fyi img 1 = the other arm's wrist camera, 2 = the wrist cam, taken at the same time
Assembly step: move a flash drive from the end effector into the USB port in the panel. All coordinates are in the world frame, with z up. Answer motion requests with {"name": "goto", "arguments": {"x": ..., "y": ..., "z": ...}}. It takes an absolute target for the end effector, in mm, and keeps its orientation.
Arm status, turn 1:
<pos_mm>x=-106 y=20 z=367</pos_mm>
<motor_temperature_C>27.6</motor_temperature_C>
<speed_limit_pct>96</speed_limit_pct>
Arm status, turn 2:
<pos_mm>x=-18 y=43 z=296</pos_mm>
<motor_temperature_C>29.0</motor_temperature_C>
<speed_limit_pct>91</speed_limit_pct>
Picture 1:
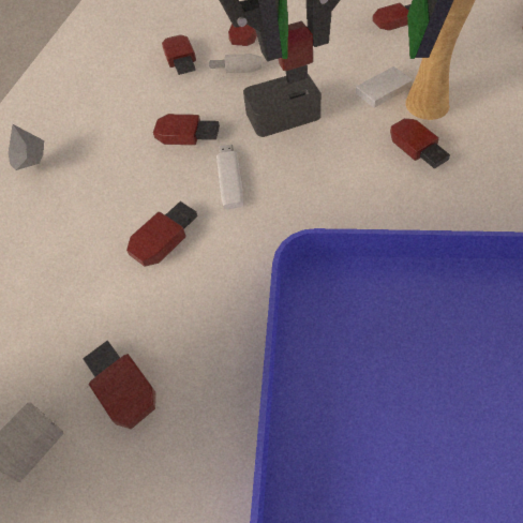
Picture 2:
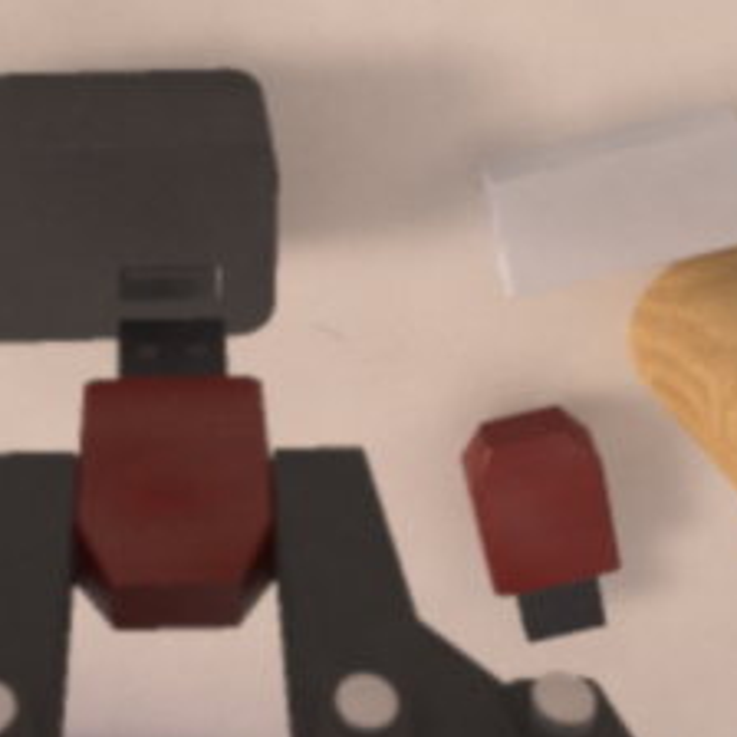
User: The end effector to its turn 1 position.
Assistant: {"name": "goto", "arguments": {"x": -106, "y": 20, "z": 367}}
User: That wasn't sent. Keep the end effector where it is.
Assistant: {"name": "goto", "arguments": {"x": -18, "y": 43, "z": 296}}
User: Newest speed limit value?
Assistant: 91%
